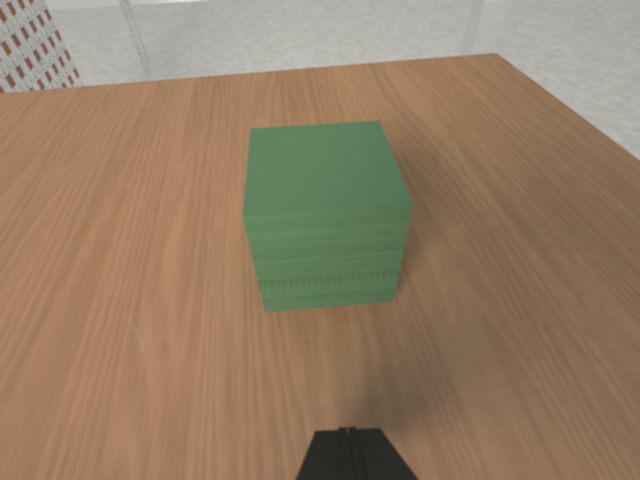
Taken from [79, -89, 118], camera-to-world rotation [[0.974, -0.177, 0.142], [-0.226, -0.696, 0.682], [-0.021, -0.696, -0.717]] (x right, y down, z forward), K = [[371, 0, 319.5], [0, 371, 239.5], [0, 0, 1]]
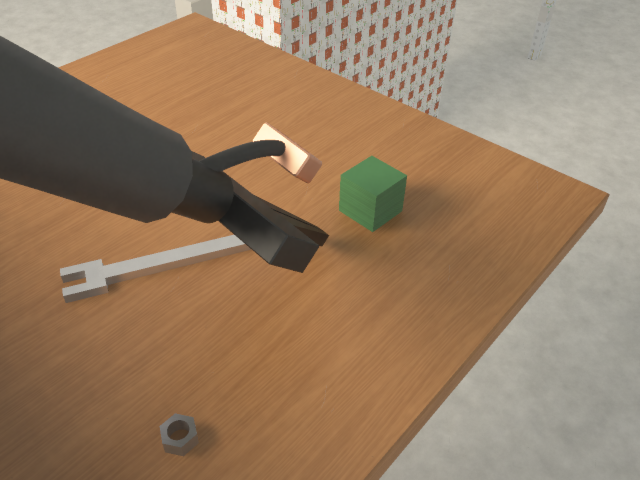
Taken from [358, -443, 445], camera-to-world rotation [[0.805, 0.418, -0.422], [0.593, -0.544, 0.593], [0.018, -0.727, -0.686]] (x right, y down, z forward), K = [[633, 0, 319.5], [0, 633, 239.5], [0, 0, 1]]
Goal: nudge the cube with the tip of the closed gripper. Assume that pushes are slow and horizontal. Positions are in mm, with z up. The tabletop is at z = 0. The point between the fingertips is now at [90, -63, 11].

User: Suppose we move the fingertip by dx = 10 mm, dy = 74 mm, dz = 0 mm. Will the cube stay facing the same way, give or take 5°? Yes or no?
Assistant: Yes
